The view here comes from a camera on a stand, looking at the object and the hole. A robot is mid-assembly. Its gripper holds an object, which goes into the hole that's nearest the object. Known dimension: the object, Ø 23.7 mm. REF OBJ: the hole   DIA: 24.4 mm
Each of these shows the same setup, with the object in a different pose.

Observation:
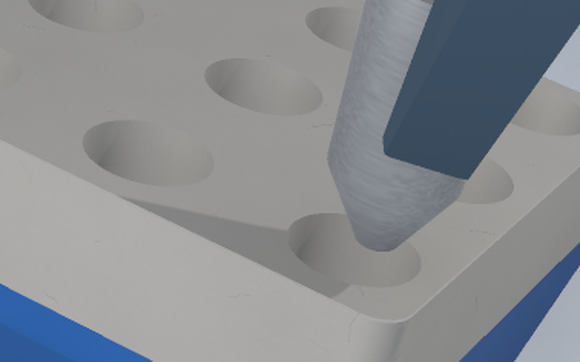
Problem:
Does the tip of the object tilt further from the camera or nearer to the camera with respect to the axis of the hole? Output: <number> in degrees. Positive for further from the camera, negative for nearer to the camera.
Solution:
6
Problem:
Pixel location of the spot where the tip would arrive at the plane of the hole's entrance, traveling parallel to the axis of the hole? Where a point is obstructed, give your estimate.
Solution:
(372, 253)

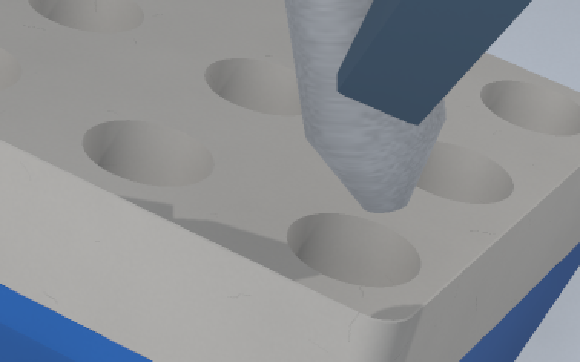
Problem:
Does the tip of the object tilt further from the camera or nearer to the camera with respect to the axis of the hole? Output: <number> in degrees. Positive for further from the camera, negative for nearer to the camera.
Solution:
-3
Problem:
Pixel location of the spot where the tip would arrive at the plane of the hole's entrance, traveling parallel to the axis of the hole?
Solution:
(369, 259)

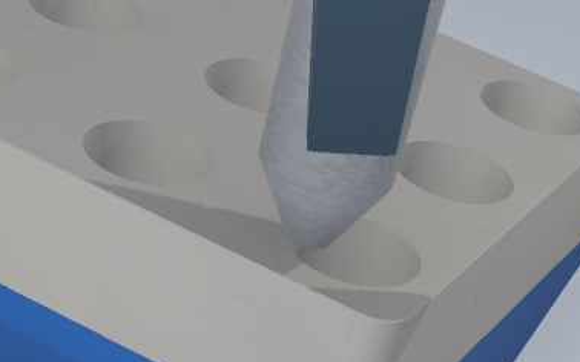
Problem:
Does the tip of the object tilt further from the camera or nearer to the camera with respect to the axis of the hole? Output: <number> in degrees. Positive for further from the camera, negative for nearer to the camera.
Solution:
0
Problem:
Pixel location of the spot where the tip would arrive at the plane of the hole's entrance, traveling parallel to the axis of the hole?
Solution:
(307, 239)

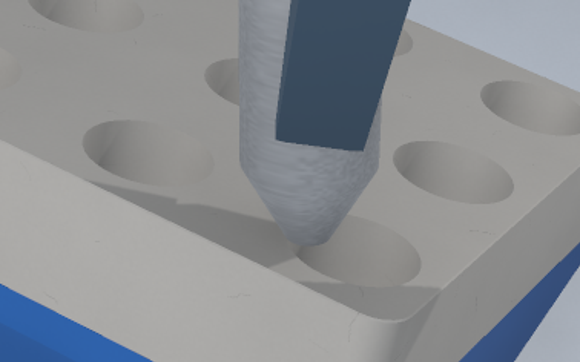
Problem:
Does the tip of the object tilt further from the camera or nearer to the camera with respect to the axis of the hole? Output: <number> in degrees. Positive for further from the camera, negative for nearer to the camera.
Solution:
2
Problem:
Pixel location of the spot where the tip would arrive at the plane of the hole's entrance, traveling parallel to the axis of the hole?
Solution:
(306, 239)

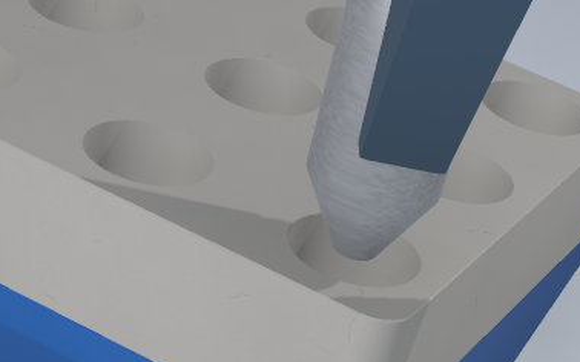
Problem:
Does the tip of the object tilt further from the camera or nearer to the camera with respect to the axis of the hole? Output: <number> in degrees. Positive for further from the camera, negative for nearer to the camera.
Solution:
0
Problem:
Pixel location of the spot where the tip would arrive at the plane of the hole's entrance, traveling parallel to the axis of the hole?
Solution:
(354, 249)
